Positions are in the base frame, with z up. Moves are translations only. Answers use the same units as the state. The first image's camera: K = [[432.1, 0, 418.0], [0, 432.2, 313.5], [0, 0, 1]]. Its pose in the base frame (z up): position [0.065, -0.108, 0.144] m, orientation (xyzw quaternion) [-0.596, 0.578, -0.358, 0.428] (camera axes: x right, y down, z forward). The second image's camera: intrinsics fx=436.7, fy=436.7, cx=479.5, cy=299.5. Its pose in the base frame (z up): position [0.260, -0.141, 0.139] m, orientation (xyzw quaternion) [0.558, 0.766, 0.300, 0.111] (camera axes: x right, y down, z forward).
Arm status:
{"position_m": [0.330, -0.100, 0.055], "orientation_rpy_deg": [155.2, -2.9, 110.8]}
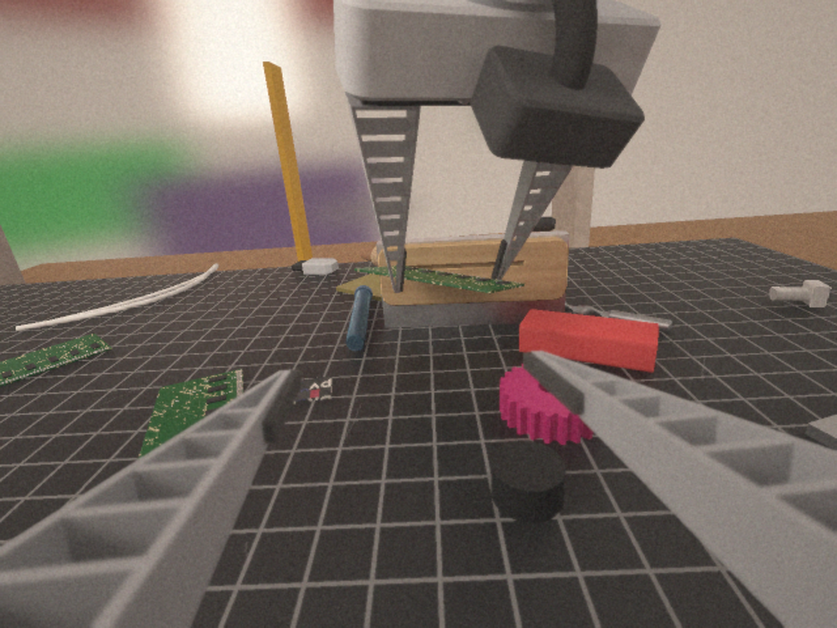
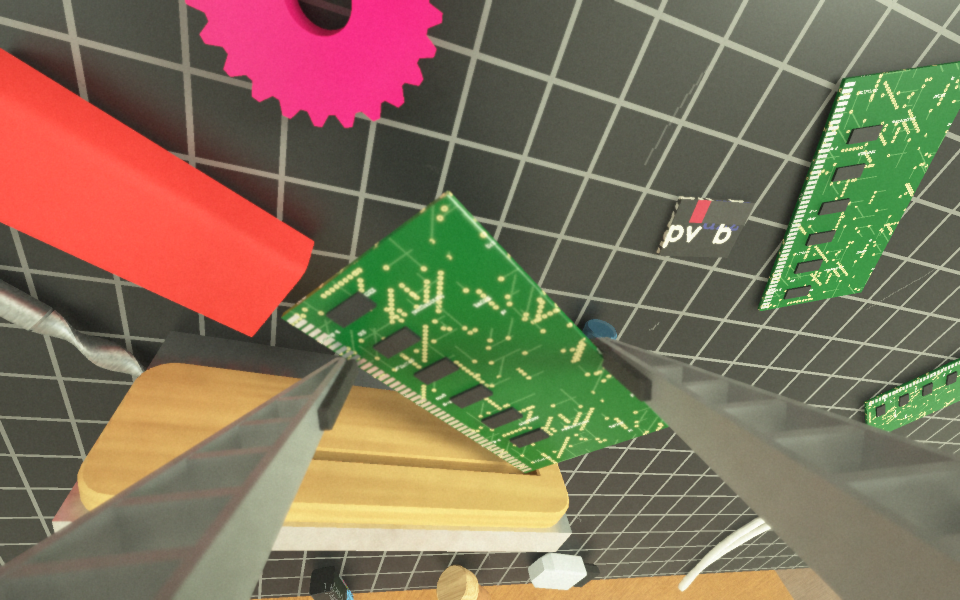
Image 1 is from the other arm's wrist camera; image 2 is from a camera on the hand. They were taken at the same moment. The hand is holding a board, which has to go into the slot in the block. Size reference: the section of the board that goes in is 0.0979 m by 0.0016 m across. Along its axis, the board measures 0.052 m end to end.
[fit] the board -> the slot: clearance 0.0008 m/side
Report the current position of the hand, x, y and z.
[0.330, -0.100, 0.055]
